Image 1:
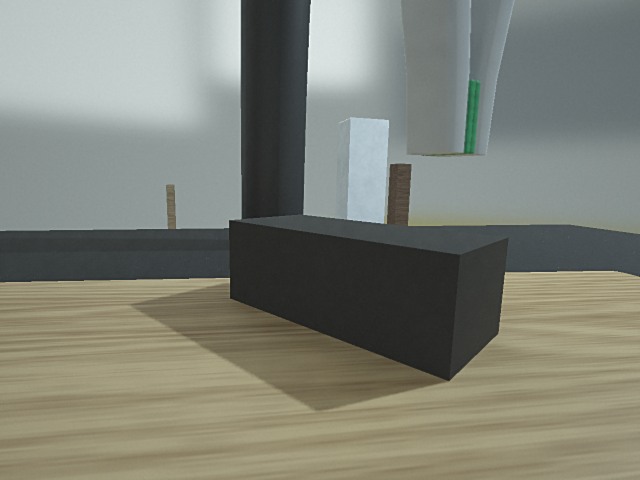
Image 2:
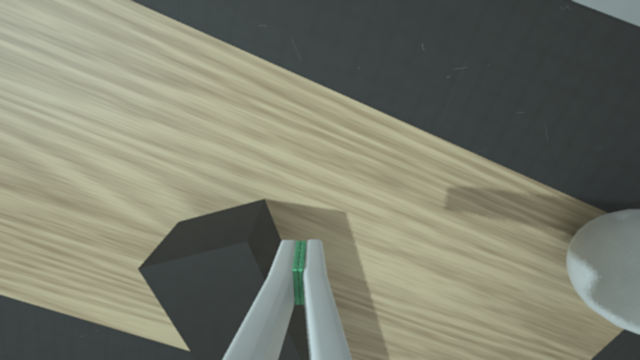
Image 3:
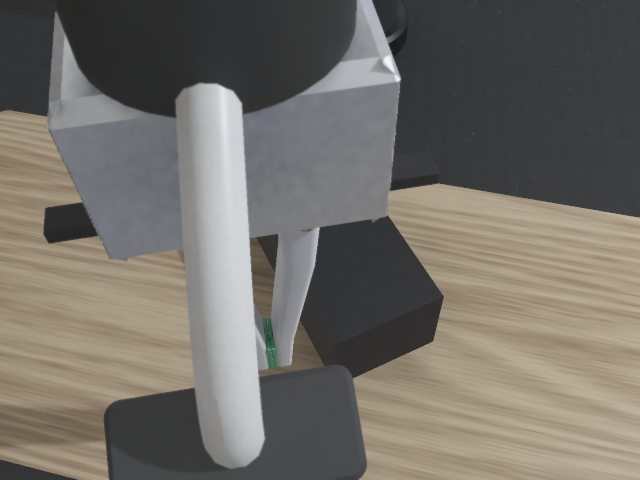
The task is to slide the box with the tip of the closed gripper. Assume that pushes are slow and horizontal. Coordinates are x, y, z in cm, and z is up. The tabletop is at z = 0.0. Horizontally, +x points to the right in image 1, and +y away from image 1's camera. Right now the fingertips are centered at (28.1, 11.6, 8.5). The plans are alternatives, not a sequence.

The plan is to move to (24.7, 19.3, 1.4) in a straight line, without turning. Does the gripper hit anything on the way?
Yes

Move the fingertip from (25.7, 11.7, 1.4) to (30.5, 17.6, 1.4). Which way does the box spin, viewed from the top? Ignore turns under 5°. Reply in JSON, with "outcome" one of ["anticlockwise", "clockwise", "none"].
{"outcome": "anticlockwise"}

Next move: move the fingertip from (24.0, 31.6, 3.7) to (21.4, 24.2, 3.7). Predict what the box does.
It slides, and turns counterclockwise by about 30° (seen from above).

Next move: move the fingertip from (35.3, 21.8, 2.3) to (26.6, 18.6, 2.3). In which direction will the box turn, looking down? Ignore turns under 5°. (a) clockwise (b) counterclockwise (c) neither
a

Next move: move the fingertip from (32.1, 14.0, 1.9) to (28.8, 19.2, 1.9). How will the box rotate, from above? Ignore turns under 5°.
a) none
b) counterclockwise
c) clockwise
a
